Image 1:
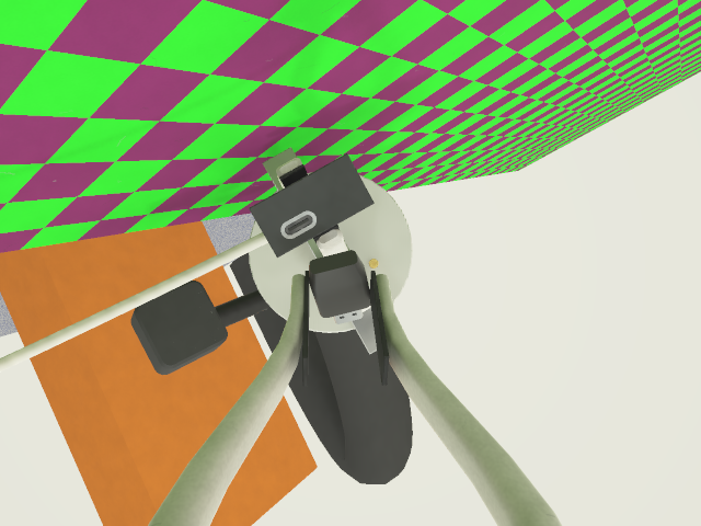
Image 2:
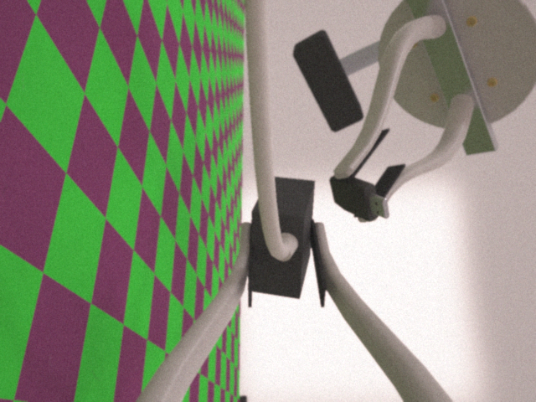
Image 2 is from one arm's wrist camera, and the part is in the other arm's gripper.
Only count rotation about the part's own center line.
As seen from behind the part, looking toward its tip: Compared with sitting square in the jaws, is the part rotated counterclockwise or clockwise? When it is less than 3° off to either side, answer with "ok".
counterclockwise
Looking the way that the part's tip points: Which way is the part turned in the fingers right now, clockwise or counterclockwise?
counterclockwise
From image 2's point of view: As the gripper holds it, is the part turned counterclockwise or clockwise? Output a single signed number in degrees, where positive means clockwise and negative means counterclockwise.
9.6
